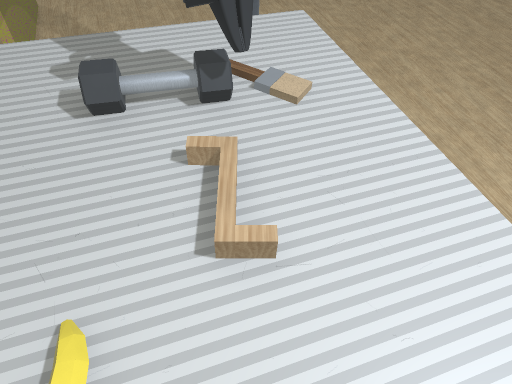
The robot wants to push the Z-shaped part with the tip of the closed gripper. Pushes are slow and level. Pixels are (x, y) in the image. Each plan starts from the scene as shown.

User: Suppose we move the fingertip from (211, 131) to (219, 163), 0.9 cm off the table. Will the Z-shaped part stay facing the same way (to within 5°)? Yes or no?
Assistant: Yes

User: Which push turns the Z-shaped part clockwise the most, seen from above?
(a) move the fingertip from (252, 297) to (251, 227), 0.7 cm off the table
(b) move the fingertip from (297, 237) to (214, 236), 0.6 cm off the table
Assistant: (b)

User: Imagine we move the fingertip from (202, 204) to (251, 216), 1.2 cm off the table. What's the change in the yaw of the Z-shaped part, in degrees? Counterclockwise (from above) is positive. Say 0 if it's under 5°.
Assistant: 22

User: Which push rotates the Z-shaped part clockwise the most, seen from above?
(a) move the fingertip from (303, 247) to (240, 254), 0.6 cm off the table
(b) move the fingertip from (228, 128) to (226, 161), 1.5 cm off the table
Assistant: (a)

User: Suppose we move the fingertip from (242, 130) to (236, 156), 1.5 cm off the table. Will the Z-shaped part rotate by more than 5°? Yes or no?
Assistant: No
